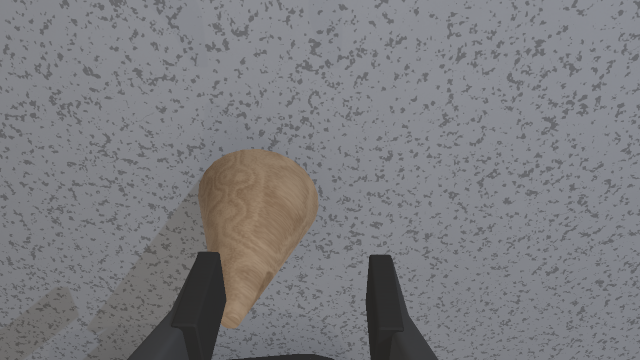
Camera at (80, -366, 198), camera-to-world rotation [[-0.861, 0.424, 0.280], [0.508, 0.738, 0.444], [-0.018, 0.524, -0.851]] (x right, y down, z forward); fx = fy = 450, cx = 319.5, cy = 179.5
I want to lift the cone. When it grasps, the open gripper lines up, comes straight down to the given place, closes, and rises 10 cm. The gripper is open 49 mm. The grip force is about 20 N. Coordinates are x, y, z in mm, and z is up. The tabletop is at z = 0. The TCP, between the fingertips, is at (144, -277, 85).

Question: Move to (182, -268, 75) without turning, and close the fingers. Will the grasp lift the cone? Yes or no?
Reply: Yes

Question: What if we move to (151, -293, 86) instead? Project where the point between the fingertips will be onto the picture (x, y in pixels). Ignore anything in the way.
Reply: (251, 256)

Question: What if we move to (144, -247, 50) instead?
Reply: (337, 266)
